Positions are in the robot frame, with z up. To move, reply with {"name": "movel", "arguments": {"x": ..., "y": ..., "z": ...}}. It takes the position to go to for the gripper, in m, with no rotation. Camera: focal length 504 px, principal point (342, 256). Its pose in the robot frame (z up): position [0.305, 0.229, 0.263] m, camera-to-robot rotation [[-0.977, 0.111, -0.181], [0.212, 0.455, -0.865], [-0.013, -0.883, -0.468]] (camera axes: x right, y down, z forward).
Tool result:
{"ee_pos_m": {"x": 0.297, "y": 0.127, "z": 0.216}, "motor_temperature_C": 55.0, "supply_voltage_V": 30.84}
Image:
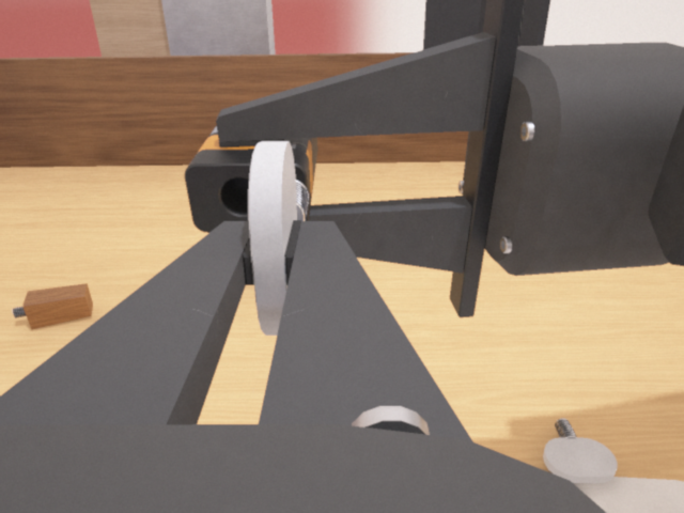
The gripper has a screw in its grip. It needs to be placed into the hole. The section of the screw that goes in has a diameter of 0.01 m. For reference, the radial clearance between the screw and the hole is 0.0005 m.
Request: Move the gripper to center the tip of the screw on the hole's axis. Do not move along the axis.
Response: {"name": "movel", "arguments": {"x": 0.310, "y": 0.124, "z": 0.215}}

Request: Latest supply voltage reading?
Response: 30.84 V

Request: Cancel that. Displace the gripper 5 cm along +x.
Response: {"name": "movel", "arguments": {"x": 0.347, "y": 0.127, "z": 0.216}}
